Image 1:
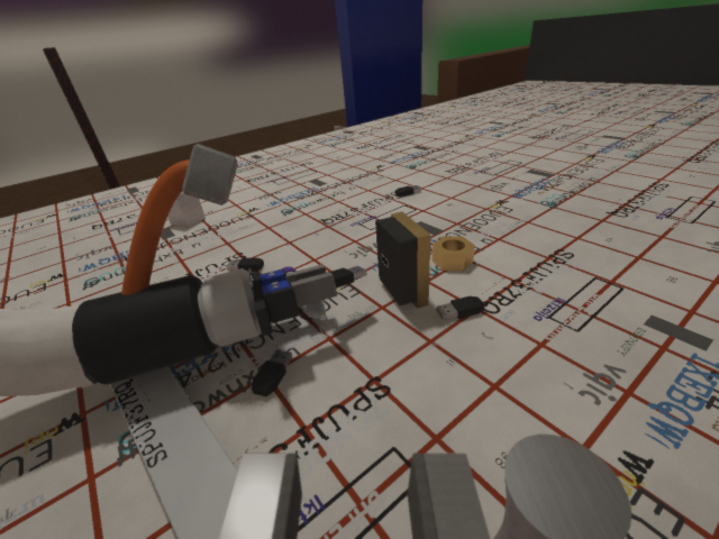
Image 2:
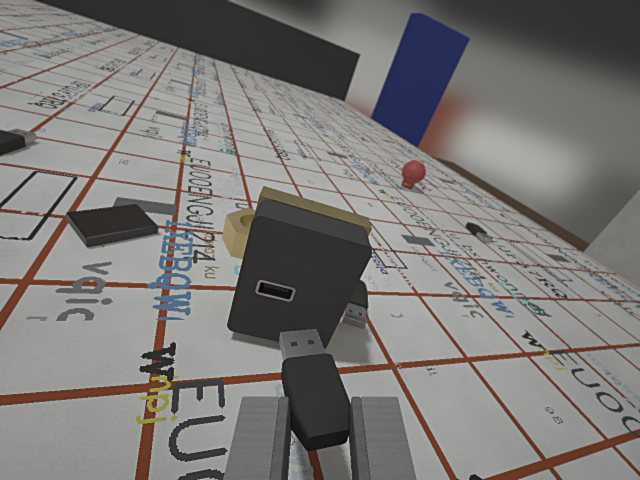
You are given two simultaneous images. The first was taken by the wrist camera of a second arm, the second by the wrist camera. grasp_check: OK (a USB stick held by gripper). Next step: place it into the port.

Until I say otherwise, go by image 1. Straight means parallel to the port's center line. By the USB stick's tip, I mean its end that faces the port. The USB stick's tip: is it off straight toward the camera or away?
Away, by 15.4°.
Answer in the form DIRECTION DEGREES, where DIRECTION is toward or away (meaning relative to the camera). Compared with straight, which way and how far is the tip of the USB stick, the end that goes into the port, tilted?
away 15.4
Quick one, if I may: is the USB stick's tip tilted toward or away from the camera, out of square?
Away
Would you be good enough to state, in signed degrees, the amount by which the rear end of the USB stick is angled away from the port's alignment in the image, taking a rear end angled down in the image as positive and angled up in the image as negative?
+2.2°
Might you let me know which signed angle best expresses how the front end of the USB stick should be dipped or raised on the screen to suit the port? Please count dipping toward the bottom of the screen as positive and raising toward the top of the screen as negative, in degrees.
+2.2°
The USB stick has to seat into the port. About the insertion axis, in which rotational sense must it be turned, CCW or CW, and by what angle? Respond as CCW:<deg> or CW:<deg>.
CW:9.9
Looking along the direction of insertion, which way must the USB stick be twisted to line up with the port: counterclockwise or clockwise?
clockwise
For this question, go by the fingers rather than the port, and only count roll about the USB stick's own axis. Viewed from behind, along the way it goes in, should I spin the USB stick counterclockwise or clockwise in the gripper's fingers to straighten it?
counterclockwise
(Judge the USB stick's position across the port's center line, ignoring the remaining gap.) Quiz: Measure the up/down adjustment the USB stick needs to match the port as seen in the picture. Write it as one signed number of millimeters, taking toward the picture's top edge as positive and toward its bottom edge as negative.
+3.0 mm
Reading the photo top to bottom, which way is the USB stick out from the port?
Toward the bottom
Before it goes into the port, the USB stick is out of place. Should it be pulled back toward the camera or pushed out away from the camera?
Pushed out
